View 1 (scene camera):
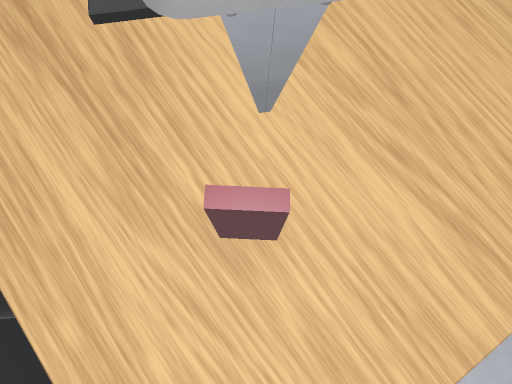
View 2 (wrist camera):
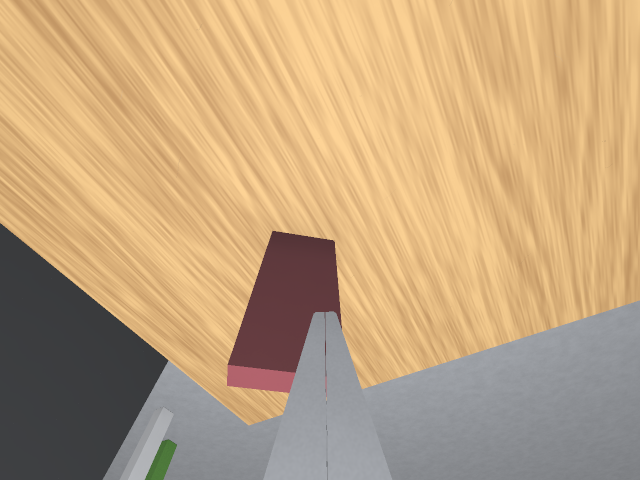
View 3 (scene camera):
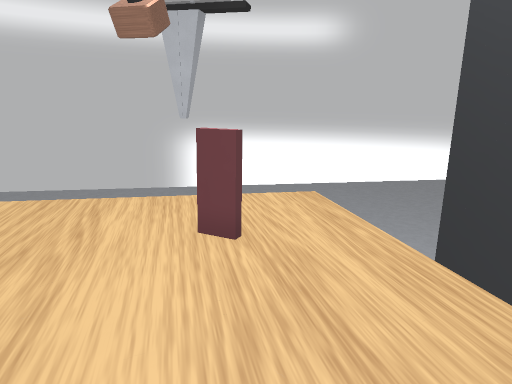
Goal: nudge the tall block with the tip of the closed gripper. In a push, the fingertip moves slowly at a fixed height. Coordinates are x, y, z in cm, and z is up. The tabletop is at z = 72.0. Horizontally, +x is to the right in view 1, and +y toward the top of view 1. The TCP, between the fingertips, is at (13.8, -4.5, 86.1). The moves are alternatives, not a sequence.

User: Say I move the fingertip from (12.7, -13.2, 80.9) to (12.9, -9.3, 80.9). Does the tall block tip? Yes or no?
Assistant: Yes

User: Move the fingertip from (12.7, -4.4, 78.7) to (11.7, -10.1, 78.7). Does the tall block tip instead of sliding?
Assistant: Yes
